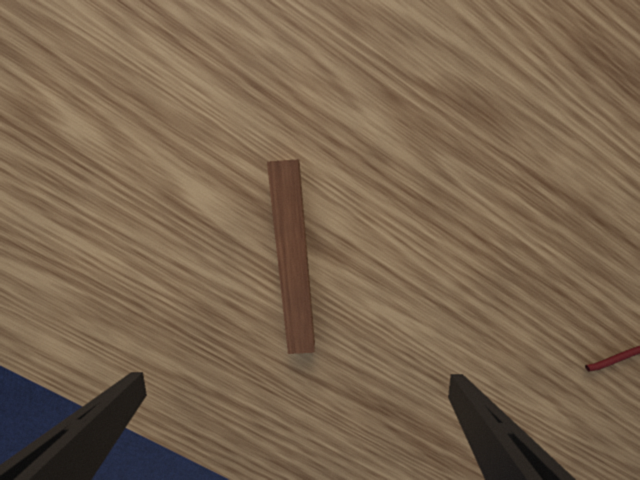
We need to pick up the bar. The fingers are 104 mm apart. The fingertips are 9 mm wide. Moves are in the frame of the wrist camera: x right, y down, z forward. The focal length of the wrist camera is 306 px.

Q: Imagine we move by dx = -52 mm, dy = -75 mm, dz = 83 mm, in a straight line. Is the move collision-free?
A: Yes
